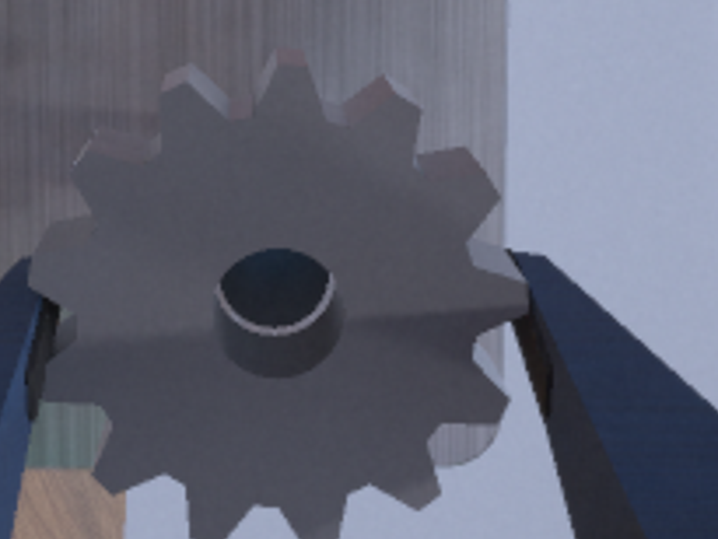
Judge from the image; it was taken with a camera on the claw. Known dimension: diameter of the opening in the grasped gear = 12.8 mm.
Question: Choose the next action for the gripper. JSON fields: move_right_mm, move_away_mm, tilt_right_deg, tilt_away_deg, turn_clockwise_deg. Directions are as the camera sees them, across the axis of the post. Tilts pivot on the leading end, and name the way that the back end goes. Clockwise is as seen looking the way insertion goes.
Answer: {"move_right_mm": 0.0, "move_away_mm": 0.5, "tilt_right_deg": 0, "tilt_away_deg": 0, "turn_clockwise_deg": 0}
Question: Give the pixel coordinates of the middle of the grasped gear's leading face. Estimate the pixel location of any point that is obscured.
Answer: (274, 275)
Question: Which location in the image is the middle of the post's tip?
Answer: (274, 274)
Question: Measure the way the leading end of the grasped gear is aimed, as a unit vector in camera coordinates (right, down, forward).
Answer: [-0.01, -0.10, 0.99]
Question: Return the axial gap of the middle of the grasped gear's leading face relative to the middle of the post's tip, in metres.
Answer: 0.002 m
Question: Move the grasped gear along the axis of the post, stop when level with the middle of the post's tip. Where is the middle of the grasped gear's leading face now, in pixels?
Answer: (274, 270)
